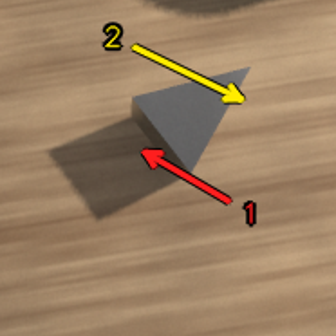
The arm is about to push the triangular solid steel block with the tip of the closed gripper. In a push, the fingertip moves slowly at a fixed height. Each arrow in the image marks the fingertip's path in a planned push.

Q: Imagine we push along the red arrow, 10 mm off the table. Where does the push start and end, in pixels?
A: From (228, 200) to (145, 152)

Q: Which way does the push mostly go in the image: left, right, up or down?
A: left

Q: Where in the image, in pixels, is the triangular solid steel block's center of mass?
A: (185, 120)

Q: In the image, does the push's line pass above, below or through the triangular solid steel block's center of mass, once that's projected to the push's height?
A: Below it

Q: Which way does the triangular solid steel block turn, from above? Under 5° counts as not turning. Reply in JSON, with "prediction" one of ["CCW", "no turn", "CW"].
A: {"prediction": "CW"}
